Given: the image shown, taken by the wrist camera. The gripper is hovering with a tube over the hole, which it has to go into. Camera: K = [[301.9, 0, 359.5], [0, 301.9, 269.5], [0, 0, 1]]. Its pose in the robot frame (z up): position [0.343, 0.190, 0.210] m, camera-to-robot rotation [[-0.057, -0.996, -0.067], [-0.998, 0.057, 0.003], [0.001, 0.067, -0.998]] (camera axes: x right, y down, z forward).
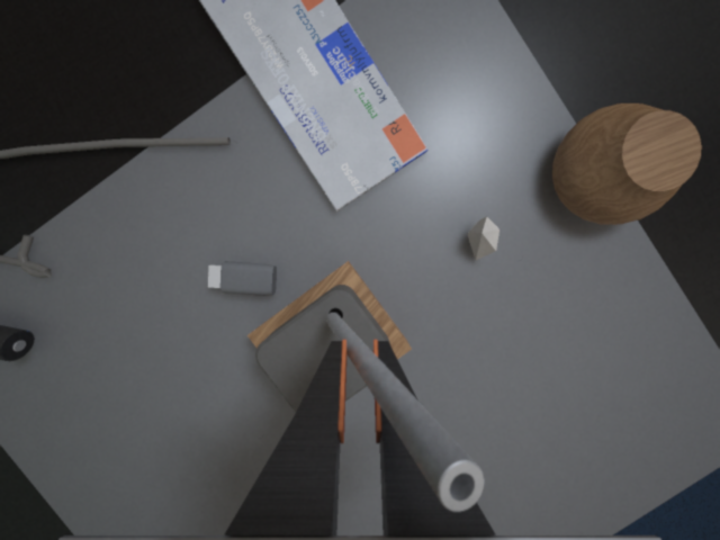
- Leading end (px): (332, 319)
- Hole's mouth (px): (335, 315)
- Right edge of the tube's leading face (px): (339, 318)
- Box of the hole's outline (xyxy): [328, 307, 343, 322]
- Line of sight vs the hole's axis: 13.1°
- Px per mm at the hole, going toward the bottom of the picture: 1.8
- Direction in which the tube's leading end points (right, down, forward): [-0.23, -0.03, 0.97]
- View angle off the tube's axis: 13.8°
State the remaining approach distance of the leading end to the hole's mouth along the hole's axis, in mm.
Hard to tell when looking along the axis: about 0 to 10 mm. A look from the side would help.
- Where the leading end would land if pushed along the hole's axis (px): (333, 317)
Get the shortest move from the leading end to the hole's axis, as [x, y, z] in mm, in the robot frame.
[1.2, -1.3, 0.0]
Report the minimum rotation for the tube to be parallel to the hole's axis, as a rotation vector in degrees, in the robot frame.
[-14, -1, 0]
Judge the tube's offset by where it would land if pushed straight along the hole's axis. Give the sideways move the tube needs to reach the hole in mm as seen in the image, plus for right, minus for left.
+1.2 mm
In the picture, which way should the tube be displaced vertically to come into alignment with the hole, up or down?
Up
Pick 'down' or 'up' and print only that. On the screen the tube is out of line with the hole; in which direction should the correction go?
up
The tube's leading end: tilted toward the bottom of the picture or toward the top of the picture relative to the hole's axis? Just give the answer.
Down
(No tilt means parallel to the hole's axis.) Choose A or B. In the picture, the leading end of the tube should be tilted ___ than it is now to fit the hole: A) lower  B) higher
B
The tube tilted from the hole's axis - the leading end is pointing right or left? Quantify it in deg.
Left, 13.5°
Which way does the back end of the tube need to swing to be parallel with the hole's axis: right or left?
Left
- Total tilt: 13.6°
